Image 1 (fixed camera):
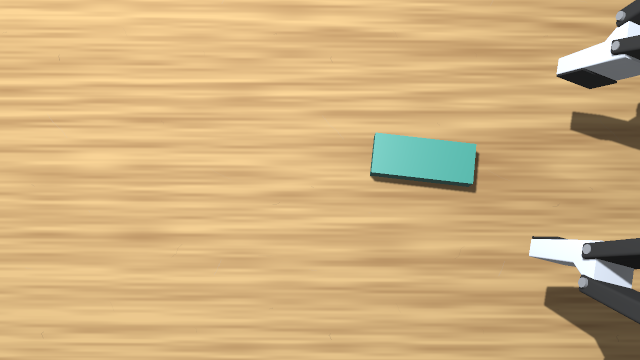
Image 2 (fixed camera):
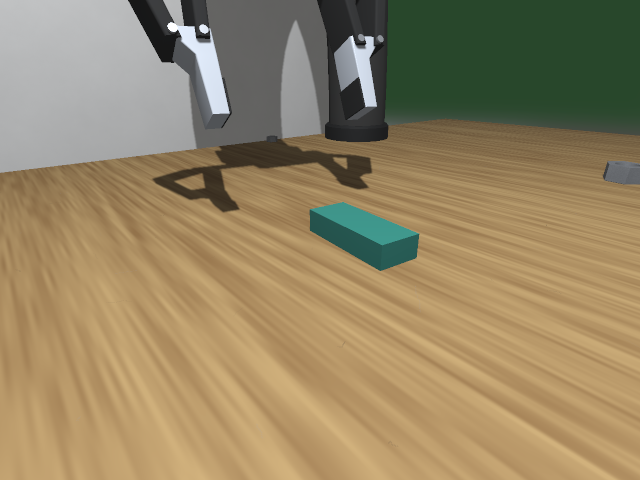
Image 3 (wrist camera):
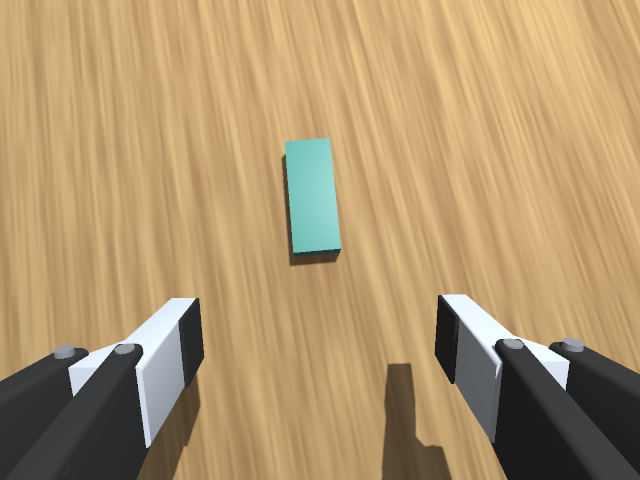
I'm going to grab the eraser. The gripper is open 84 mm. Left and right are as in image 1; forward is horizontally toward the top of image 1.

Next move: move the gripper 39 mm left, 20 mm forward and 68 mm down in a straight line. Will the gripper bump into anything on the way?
Yes.
